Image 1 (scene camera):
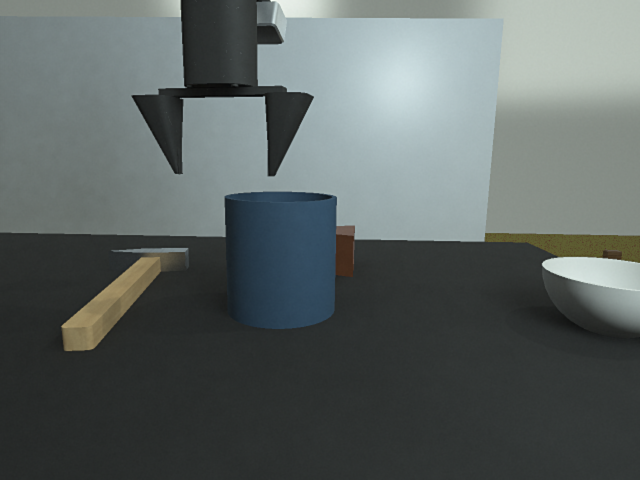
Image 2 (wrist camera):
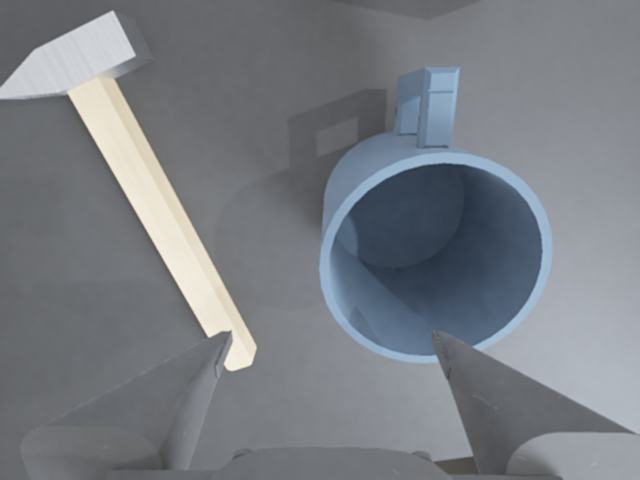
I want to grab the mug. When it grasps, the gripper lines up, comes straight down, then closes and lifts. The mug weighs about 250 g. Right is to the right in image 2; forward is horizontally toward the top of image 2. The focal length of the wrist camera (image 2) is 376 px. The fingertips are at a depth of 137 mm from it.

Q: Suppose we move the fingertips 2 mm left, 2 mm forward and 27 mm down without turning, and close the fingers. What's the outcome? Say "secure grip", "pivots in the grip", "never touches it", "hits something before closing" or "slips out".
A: secure grip
